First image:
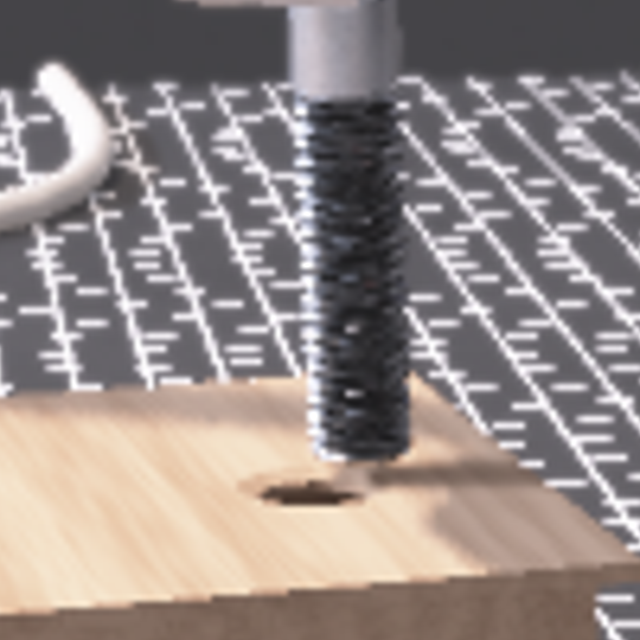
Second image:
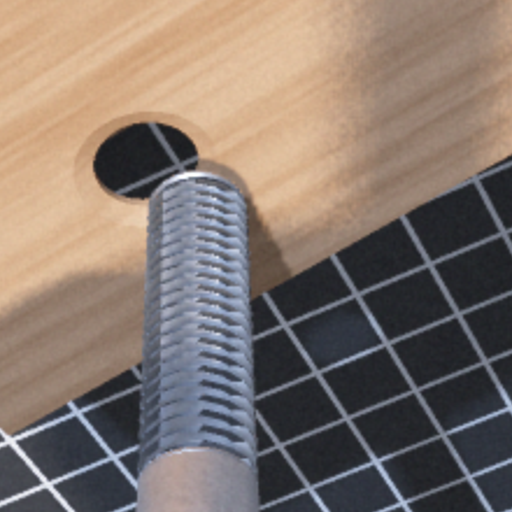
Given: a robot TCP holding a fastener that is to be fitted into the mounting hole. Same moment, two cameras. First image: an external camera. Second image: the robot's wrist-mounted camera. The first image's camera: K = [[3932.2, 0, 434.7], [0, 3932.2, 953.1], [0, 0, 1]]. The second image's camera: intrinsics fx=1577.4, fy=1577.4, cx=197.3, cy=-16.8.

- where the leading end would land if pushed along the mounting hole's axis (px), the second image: x=195, y=190
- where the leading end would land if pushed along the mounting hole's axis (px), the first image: x=361, y=475
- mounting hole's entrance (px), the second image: x=147, y=170
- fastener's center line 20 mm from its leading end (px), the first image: x=353, y=241
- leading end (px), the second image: x=197, y=207
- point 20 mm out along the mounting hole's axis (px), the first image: x=311, y=272

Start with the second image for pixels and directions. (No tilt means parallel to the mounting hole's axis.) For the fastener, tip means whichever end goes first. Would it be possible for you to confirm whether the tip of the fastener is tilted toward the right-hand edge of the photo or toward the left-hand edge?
It is tilted toward the right-hand edge.
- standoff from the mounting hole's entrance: 2 mm

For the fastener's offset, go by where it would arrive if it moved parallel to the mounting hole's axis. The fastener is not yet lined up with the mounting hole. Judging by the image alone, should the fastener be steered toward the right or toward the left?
Toward the left

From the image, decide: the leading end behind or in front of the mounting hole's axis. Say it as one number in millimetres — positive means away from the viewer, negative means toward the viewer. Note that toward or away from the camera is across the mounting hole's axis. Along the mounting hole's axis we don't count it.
3

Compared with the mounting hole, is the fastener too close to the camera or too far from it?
Too far
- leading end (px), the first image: x=361, y=450
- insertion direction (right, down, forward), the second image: [-0.09, -0.54, 0.84]
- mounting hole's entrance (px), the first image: x=315, y=485
